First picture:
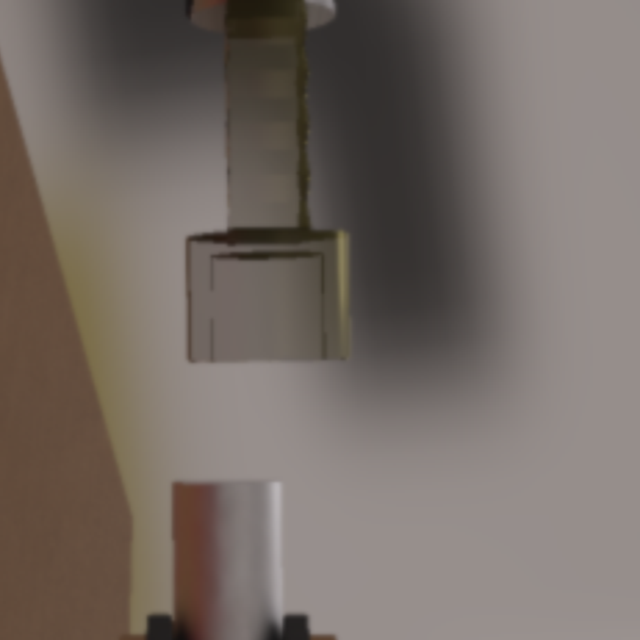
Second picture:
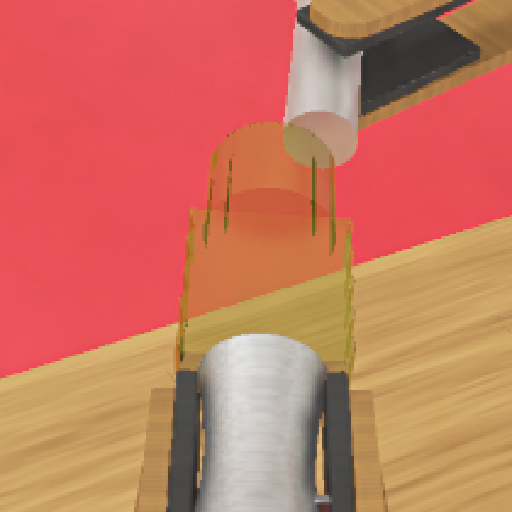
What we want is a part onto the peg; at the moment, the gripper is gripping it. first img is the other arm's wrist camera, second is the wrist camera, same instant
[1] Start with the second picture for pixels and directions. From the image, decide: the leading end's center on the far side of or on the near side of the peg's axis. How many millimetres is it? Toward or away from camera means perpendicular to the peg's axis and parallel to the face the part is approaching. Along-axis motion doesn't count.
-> 4.3 mm to the near side
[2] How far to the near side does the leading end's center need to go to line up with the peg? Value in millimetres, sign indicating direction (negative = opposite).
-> -4.3
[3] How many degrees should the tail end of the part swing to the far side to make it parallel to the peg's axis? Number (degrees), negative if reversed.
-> 0
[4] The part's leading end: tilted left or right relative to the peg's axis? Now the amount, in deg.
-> 3 degrees left
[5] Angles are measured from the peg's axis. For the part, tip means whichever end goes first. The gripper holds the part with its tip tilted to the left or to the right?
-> The tip is tilted to the left.
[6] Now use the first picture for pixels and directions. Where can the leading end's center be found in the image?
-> (268, 361)
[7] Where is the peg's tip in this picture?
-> (226, 481)
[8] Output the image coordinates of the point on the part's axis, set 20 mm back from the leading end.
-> (265, 161)
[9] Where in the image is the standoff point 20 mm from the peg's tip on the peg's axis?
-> (224, 273)
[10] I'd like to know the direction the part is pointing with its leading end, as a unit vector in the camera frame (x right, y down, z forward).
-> [0.02, 1.00, 0.00]
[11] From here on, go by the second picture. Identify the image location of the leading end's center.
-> (272, 168)
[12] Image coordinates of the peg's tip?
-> (320, 140)
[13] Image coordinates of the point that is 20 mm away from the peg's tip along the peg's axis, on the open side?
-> (312, 241)
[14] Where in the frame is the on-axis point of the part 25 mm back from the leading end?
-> (266, 313)
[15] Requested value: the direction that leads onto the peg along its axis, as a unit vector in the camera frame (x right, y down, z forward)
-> [0.11, -0.64, 0.76]
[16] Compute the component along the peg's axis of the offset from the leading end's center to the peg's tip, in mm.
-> 11.8
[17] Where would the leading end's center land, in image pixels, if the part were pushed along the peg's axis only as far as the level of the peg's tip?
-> (279, 112)
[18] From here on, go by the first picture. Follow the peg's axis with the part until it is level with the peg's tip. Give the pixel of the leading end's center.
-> (269, 479)
